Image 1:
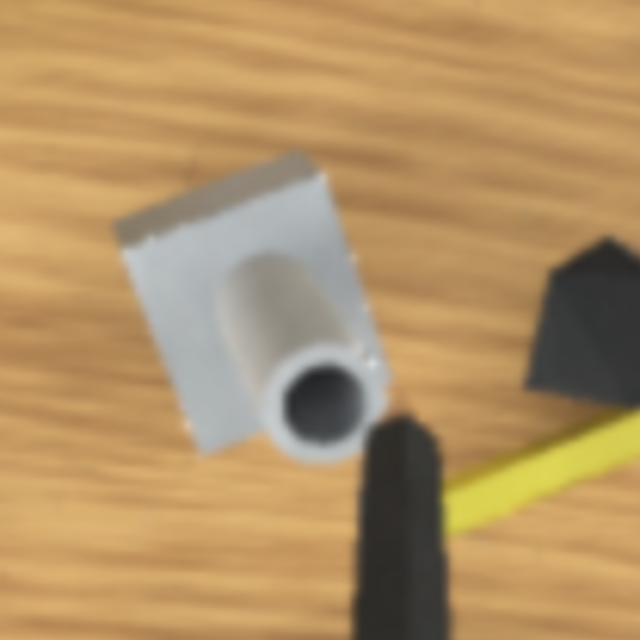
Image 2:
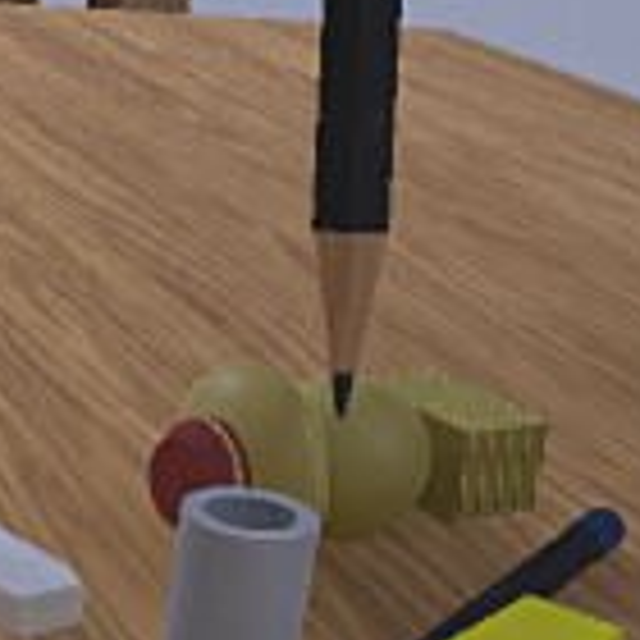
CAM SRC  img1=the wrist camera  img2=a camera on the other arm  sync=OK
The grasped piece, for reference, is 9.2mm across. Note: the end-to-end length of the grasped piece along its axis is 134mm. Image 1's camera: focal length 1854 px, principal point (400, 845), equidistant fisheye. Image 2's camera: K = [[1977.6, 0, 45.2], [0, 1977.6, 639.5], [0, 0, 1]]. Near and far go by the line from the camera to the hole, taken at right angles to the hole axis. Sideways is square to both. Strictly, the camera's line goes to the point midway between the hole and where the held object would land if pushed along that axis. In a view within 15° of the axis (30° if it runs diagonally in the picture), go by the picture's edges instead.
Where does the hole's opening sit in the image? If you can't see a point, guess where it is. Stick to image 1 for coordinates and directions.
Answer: (324, 405)

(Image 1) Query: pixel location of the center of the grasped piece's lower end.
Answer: (400, 396)

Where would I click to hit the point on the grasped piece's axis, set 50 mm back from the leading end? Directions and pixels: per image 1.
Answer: (400, 561)

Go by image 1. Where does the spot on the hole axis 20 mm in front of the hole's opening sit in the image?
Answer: (356, 462)

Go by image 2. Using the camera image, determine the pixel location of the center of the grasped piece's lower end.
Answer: (340, 417)

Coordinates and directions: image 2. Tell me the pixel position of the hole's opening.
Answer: (250, 512)

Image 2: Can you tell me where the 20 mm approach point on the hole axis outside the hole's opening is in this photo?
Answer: (277, 340)

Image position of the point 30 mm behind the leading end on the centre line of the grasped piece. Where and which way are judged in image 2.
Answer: (355, 129)

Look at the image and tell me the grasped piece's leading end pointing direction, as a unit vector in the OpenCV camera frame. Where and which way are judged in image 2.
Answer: [-0.02, 0.97, 0.23]

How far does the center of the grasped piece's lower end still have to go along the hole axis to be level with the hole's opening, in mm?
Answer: 13.1 mm

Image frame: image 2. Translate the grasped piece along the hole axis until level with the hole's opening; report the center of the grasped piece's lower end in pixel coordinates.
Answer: (321, 530)

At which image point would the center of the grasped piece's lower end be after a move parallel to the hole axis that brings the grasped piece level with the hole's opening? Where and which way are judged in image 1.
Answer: (376, 362)

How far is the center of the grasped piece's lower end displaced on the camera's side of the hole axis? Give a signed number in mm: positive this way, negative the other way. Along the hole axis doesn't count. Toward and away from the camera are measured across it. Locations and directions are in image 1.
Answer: 1.2

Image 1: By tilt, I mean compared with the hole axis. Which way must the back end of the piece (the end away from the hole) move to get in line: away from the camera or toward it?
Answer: Away from the camera

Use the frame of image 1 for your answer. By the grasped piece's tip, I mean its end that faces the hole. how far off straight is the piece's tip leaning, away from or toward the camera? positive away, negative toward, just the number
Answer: +8°

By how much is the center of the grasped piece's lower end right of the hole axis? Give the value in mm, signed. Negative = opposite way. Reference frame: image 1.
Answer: 8.2

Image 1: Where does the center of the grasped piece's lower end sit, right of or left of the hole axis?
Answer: right

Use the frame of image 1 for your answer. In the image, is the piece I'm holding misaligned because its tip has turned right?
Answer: Yes

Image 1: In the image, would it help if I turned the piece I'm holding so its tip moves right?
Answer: No
